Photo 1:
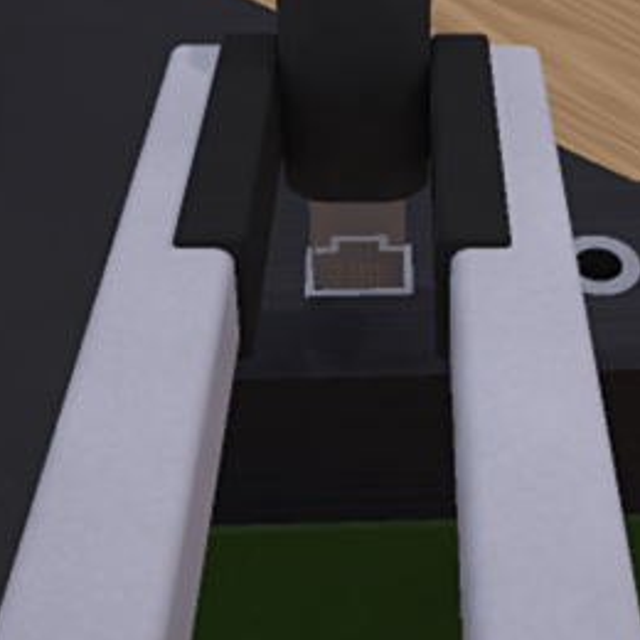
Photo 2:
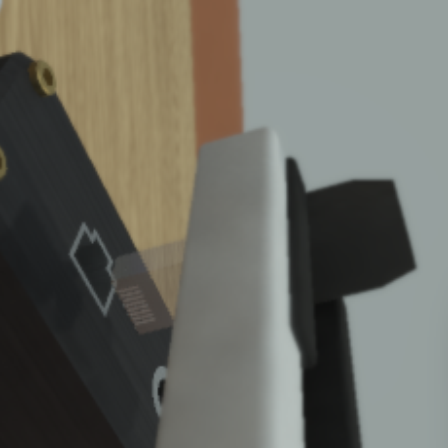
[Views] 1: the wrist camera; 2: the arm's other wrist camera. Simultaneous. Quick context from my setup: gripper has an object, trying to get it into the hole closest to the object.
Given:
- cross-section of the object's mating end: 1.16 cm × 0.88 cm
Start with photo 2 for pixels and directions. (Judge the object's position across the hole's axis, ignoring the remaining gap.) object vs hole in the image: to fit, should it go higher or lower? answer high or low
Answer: high
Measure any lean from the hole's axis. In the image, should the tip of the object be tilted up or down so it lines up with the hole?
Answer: up
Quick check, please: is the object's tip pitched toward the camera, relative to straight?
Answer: Yes
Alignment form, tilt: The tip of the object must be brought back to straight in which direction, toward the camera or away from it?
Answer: The tip must be brought back 5.1° away from the camera.
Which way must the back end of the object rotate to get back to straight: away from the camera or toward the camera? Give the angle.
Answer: Toward the camera, 5.1°
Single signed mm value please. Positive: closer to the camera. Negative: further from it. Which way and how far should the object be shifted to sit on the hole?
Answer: -7.5
